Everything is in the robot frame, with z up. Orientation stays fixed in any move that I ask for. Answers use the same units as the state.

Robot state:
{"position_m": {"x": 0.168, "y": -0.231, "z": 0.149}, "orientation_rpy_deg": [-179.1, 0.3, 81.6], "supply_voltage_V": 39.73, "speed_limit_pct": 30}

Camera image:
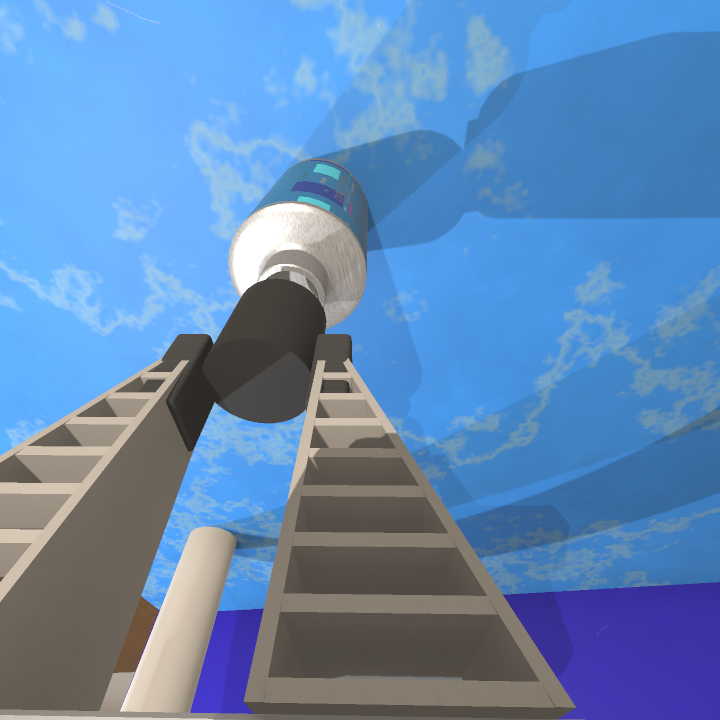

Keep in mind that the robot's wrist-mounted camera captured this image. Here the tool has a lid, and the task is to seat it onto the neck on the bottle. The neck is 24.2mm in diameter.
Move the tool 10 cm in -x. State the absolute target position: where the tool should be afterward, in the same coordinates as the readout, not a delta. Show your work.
Now at {"x": 0.168, "y": -0.231, "z": 0.149}
Move by {"x": -0.100, "y": 0.000, "z": 0.000}
x: 0.168 - 0.100 = 0.068
y: -0.231 + 0.000 = -0.231
z: 0.149 + 0.000 = 0.149
=> {"x": 0.068, "y": -0.231, "z": 0.149}

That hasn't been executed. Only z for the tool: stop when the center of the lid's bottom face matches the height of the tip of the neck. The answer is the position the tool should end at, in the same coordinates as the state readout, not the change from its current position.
{"x": 0.168, "y": -0.231, "z": 0.135}
